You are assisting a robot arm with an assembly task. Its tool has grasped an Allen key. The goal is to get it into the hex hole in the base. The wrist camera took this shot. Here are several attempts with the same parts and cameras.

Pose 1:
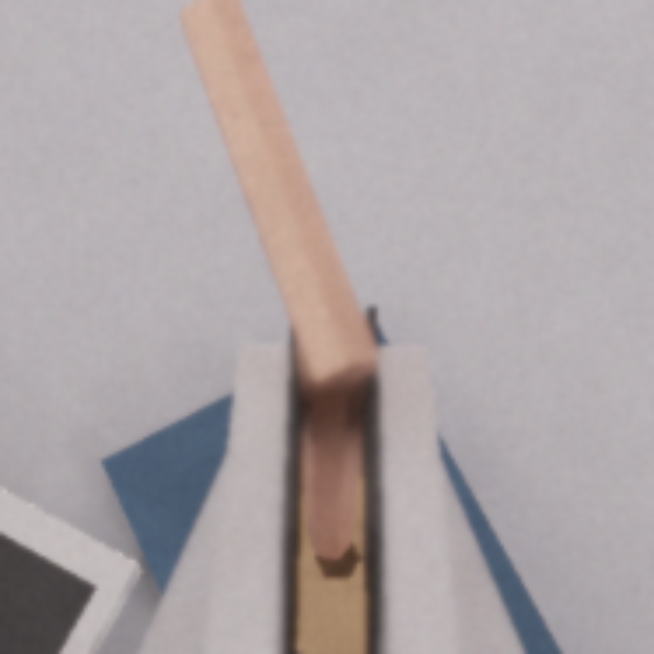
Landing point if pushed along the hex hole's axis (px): (329,567)

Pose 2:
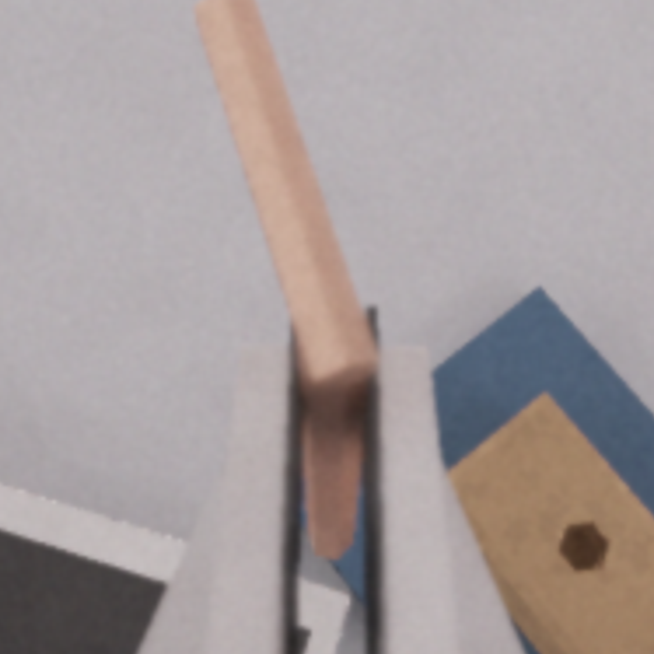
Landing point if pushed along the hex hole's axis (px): (330,539)

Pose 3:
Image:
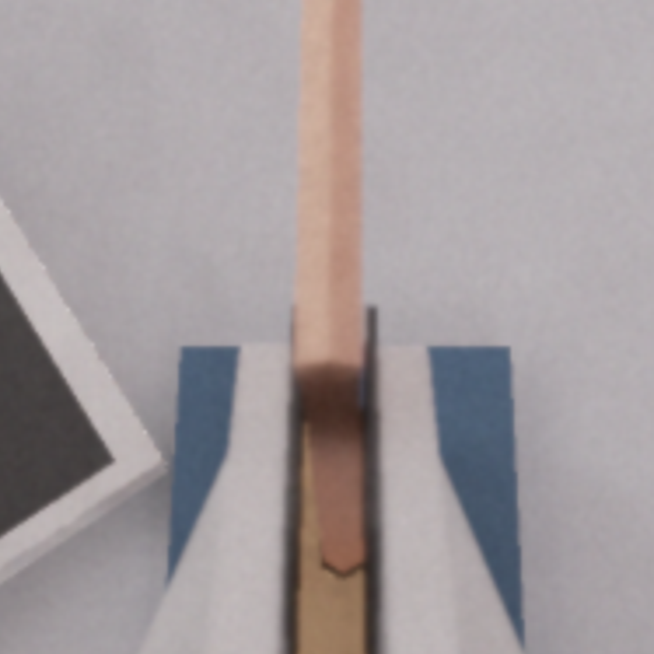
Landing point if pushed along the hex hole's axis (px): (343,552)

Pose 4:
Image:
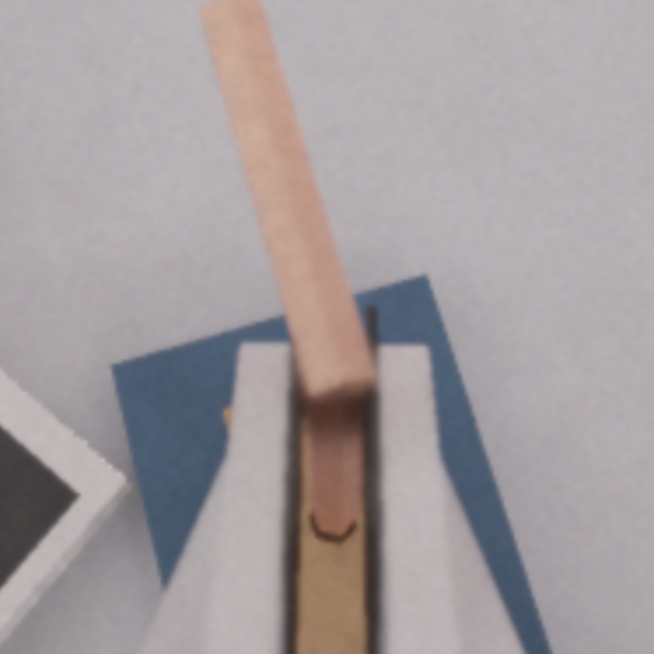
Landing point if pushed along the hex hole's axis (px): (334,517)
